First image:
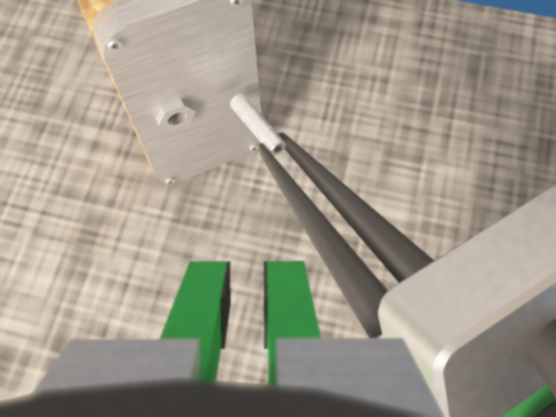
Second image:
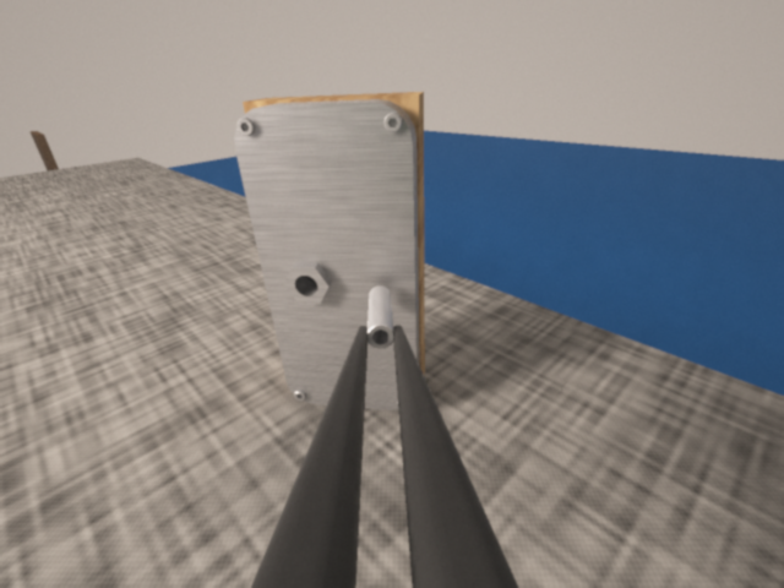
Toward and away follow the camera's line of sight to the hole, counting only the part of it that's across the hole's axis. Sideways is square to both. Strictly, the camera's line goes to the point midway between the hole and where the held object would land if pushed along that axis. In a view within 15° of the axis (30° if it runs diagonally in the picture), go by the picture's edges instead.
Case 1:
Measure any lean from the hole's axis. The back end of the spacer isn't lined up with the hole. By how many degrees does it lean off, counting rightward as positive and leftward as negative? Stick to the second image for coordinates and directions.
+5°
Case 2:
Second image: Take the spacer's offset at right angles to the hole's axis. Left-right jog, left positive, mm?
24.6 mm
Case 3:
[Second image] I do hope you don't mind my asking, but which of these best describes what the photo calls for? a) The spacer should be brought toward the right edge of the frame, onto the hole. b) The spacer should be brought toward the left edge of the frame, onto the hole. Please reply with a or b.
b
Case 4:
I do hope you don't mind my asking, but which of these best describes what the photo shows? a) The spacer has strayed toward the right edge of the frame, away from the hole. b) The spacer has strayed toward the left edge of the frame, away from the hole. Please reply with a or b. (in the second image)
a
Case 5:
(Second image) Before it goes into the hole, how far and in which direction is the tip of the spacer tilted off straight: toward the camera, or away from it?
12° away from the camera
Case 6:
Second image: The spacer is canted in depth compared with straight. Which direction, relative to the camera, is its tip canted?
Away from the camera
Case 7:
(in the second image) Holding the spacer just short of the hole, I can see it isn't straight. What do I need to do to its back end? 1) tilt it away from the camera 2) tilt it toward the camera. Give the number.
1
